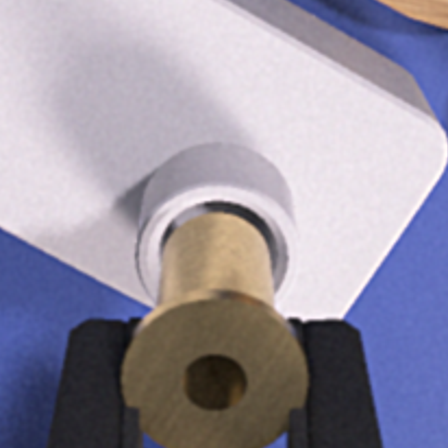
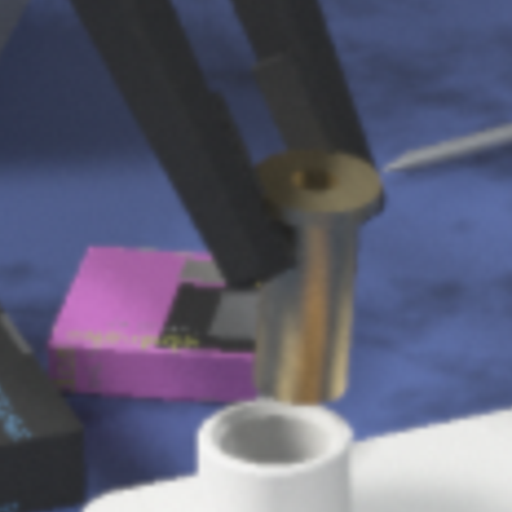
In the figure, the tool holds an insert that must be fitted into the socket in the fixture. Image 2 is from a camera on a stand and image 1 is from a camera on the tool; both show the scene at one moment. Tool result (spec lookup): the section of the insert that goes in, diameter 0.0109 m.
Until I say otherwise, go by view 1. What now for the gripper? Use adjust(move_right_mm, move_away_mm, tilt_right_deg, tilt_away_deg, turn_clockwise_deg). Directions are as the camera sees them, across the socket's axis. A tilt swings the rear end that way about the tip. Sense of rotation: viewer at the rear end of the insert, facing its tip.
adjust(0.2, 3.4, 0, 5, 0)
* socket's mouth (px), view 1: [218, 259]
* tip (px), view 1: [216, 264]
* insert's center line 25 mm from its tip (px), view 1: [214, 377]
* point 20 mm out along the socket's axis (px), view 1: [218, 354]
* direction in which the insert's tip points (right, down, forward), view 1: [0.00, -0.14, 0.99]
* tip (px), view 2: [299, 381]
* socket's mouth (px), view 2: [275, 433]
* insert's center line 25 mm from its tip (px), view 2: [315, 188]
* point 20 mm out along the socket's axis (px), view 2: [275, 279]
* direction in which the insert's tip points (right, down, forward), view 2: [-0.05, 0.78, 0.62]
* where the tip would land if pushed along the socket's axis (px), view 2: [299, 441]
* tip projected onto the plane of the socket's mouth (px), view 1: [216, 231]
